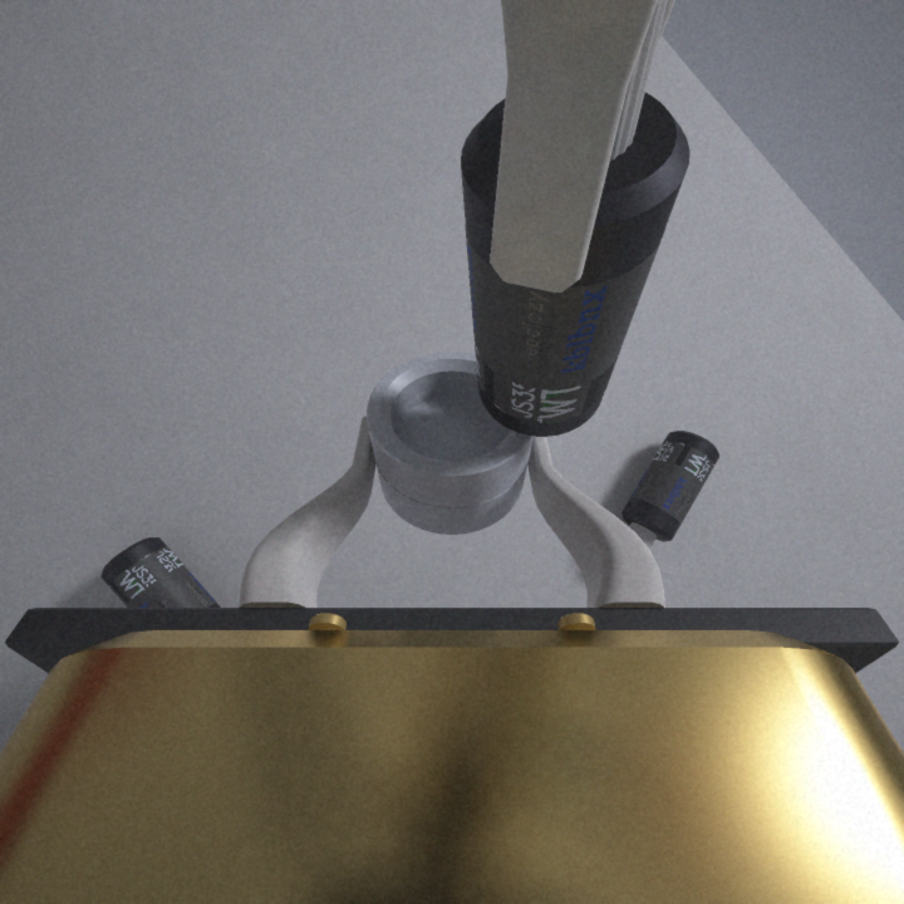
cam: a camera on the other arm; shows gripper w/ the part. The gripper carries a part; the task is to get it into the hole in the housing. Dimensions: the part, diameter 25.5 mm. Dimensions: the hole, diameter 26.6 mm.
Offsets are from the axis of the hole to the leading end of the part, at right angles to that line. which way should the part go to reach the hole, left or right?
left

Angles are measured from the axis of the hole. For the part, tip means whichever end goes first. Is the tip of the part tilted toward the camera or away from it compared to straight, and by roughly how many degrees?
Away from the camera, 14°

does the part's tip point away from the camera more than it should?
yes

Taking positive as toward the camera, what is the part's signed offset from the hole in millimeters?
-4.0 mm

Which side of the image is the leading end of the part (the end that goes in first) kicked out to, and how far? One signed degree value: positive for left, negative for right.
-4°

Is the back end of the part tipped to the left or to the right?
left

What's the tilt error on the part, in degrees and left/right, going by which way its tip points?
4° right
